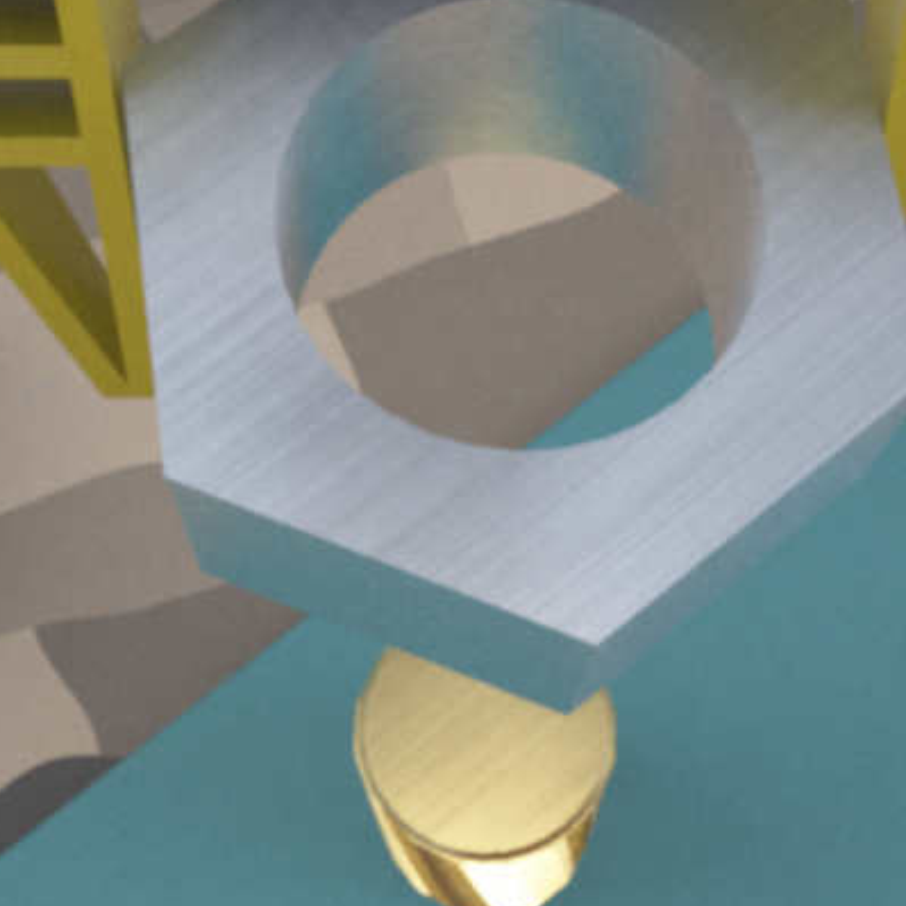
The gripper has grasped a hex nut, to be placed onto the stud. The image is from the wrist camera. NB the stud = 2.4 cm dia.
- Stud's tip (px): (485, 727)
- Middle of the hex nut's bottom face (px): (504, 344)
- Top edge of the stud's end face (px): (484, 606)
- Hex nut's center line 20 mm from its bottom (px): (520, 216)
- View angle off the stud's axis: 9.3 degrees
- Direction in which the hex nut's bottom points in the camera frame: [-0.02, 0.36, 0.93]

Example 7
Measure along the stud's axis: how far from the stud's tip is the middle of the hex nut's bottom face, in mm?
Unclear from nearly end-on: probably 68 to 89 mm. A look from the side would help.
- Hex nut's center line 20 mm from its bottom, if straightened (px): (505, 215)
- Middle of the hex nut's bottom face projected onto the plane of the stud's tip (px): (503, 610)

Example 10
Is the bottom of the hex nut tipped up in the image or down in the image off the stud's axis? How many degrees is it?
Up, 0.2 degrees

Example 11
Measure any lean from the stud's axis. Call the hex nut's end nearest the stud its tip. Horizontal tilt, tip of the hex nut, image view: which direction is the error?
Left

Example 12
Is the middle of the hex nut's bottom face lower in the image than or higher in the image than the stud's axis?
Higher

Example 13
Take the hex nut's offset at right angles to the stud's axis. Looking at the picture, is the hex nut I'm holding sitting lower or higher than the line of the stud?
higher
